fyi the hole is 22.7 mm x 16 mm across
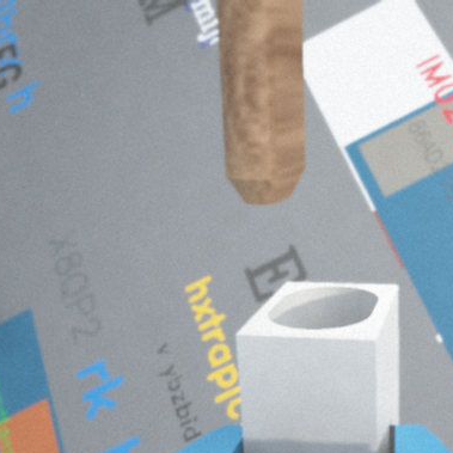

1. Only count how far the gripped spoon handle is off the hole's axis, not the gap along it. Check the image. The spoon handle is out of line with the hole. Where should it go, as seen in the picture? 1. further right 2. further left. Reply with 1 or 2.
1
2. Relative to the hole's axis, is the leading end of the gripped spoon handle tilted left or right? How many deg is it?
1° left
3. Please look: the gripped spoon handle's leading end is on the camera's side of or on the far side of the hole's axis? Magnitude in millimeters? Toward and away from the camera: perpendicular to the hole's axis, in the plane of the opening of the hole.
4.3 mm to the camera's side
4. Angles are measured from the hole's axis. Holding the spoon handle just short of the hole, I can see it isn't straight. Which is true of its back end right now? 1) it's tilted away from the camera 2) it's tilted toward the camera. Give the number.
2
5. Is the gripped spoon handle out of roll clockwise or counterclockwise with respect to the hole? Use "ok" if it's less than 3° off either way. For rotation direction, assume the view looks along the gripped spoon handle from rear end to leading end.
Clockwise
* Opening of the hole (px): [325, 305]
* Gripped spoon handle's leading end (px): [268, 198]
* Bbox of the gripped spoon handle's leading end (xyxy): [244, 192, 290, 205]
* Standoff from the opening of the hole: 17.8 mm
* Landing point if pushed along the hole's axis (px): [274, 316]
